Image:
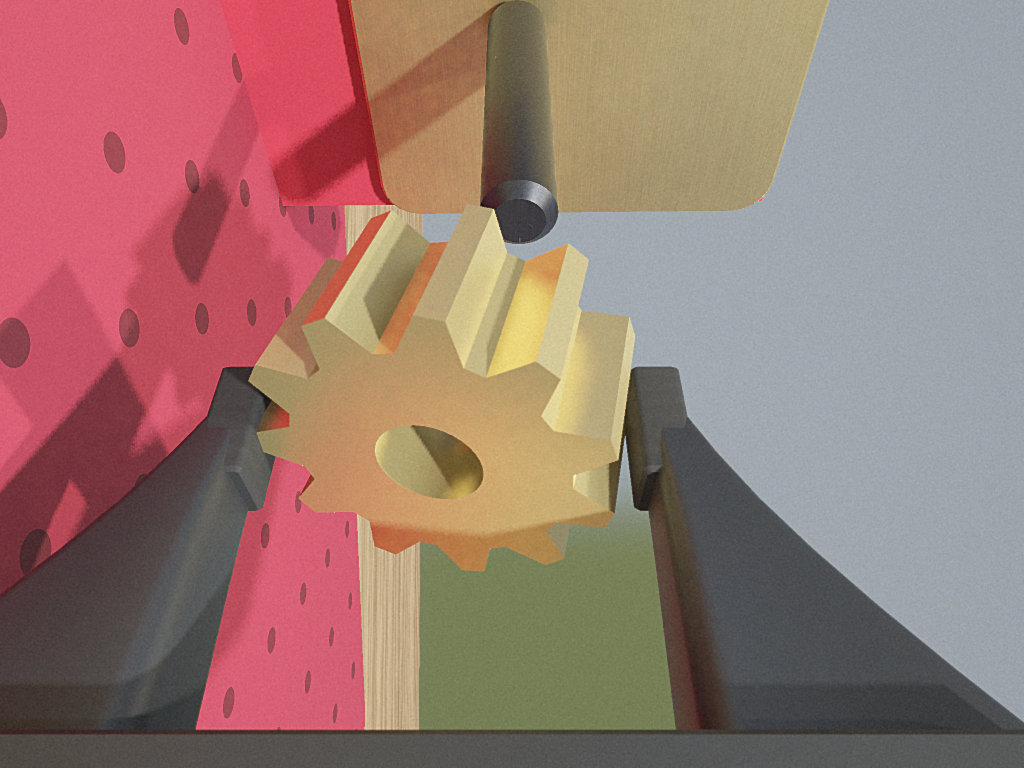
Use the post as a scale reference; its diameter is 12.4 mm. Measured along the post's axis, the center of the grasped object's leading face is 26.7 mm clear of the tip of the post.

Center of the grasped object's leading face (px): (472, 348)
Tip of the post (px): (518, 221)
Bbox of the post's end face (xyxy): [492, 199, 545, 242]
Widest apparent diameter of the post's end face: 54 px
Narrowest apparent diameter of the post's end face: 43 px
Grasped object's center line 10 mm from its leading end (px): (452, 401)
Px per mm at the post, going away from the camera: 5.2
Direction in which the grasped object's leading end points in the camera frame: [0.21, -0.69, 0.70]
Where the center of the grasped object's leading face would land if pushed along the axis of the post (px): (478, 221)
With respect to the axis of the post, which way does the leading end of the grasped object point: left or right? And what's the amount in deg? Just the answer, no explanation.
12 degrees right
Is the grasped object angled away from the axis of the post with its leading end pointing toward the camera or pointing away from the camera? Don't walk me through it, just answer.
Away
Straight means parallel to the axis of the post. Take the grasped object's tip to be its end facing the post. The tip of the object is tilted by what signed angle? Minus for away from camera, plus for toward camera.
-6°
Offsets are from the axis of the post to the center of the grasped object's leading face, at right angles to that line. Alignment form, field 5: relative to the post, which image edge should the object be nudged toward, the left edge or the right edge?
Right edge
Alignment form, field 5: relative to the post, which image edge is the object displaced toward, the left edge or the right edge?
Left edge
